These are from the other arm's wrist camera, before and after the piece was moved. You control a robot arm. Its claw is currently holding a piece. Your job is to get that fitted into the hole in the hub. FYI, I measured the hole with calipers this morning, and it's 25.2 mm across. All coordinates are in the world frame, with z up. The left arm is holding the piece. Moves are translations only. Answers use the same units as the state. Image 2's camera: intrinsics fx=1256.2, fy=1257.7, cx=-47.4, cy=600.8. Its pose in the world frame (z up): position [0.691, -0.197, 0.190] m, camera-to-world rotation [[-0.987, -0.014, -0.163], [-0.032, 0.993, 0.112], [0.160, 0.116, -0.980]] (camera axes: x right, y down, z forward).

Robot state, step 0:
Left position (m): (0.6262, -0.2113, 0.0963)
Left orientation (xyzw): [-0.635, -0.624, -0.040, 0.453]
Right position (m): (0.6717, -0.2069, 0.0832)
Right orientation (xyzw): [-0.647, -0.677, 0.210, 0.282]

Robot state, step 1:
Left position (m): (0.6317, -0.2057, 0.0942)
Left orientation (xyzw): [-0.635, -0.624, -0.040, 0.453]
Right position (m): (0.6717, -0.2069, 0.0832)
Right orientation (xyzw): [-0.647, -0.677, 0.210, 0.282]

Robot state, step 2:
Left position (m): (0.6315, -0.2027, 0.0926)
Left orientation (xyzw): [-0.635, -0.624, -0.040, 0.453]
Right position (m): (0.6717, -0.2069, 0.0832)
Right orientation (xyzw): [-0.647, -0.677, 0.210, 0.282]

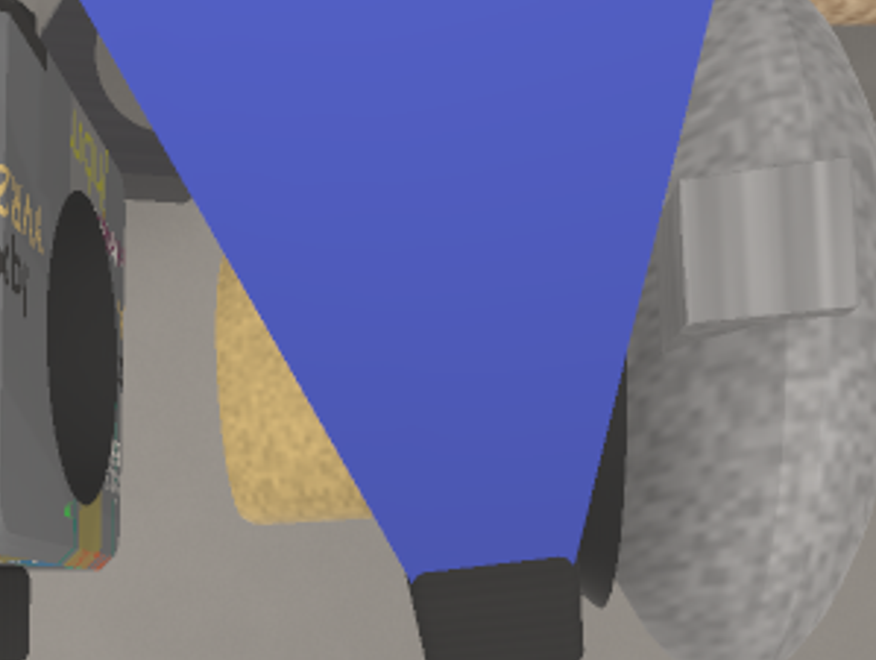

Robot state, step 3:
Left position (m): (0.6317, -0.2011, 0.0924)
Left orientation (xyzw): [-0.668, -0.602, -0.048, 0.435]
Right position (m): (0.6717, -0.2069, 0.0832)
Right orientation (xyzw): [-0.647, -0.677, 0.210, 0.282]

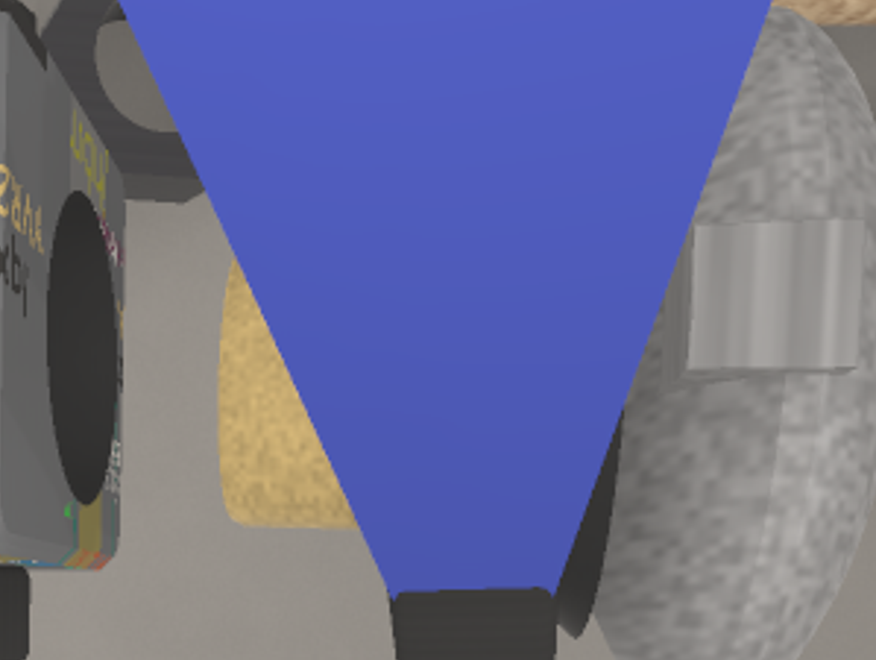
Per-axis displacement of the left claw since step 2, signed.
(0.0002, 0.0016, -0.0002)
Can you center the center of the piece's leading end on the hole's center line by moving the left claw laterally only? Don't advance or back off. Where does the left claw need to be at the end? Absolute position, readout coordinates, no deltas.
(0.6356, -0.2039, 0.0993)
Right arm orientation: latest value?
[-0.647, -0.677, 0.210, 0.282]
